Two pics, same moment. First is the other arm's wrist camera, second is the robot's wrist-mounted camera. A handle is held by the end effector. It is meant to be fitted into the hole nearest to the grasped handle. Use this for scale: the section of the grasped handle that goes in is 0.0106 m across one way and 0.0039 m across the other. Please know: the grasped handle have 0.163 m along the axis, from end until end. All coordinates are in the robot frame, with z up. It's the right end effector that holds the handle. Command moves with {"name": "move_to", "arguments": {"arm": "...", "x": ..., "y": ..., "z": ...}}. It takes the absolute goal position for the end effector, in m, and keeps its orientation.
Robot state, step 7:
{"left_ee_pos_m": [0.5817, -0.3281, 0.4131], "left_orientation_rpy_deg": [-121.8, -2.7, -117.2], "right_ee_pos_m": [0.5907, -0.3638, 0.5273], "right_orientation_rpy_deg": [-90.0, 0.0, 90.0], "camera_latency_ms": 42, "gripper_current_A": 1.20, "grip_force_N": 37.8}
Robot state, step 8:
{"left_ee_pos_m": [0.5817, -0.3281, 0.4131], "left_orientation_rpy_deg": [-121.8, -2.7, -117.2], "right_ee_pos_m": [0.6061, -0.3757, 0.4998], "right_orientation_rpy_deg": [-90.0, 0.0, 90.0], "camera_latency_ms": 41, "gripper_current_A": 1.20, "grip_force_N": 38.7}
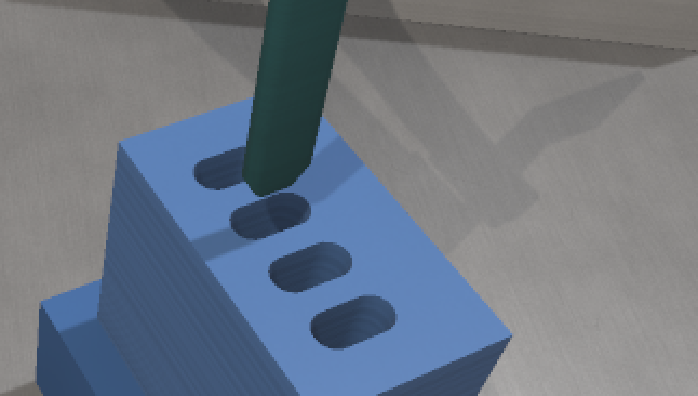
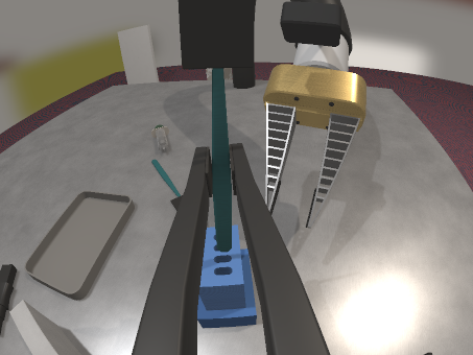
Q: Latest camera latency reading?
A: 41 ms
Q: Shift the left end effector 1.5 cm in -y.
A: {"name": "move_to", "arguments": {"arm": "left", "x": 0.5817, "y": -0.3431, "z": 0.4131}}
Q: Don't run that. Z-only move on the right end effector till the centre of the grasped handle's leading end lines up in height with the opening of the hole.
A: {"name": "move_to", "arguments": {"arm": "right", "x": 0.6061, "y": -0.3757, "z": 0.4909}}
